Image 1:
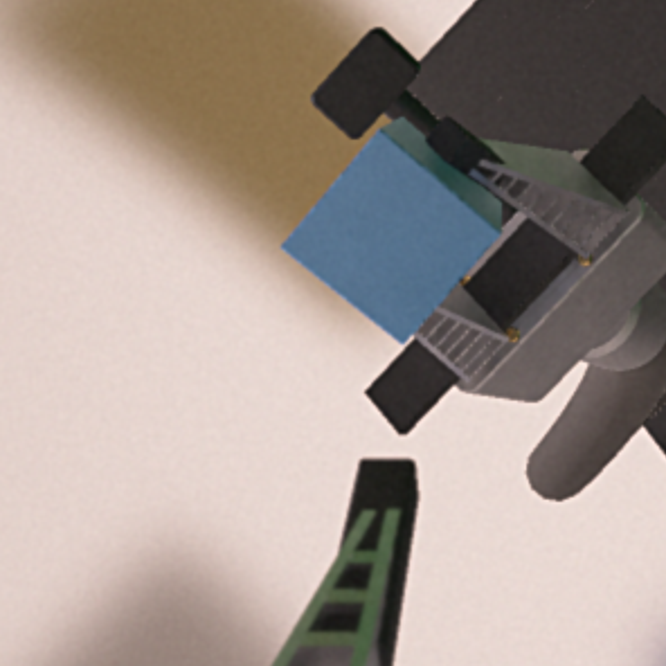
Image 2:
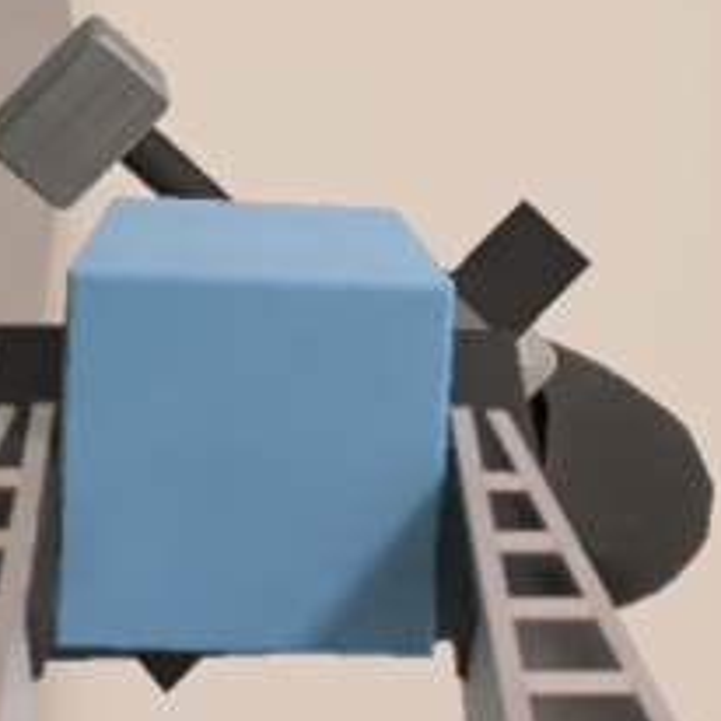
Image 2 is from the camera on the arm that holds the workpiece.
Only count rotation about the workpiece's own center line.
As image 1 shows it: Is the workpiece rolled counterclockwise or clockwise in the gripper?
counterclockwise

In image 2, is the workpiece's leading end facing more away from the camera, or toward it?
away
